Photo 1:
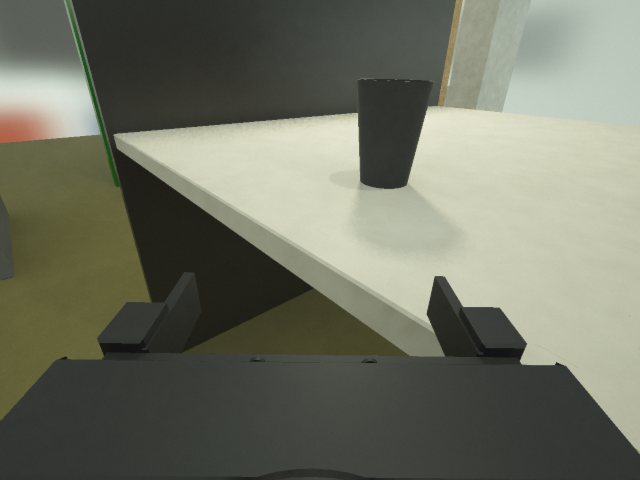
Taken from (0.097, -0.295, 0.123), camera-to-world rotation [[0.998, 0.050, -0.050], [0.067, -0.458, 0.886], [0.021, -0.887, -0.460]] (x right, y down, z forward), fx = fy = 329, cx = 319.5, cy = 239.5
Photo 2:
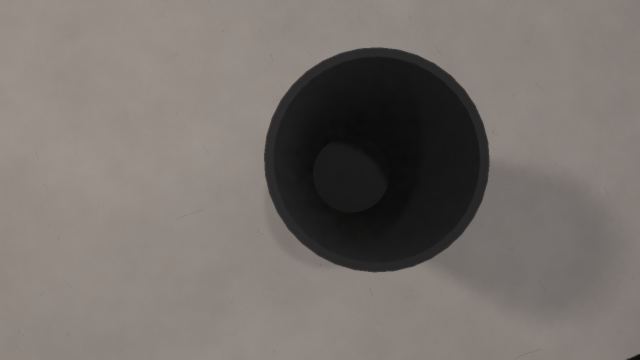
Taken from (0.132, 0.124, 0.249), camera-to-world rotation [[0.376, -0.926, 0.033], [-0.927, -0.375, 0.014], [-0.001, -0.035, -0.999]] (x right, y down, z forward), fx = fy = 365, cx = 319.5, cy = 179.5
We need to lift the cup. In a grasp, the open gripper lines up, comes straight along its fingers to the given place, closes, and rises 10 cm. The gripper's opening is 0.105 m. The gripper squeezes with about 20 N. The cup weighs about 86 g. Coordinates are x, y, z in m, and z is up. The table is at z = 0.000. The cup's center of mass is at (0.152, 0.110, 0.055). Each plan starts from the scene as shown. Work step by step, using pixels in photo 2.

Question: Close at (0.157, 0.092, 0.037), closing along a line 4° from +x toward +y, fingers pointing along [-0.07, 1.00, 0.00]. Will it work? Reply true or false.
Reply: Open fingertips: (360, 260) and (414, 89)
Their height above the table: 0.037 m
Way in: clear.
The fingers overlap it by 0.016 m from their tips.
They meet a corner or a slope.
That's too steep for friction to hold.
Answer: false

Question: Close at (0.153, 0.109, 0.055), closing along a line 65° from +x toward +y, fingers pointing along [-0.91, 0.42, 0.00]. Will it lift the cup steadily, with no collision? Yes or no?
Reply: Open fingertips: (293, 96) and (429, 239)
Their height above the table: 0.055 m
Way in: clear.
The fingers overlap it by 0.035 m from their tips.
Width at the pads: 0.071 m
Once gripped, the pads press on it about 5° from head-on.
Weight: about 86 g
Center of mass: (359, 169)
The pads can hold that.
Answer: Yes
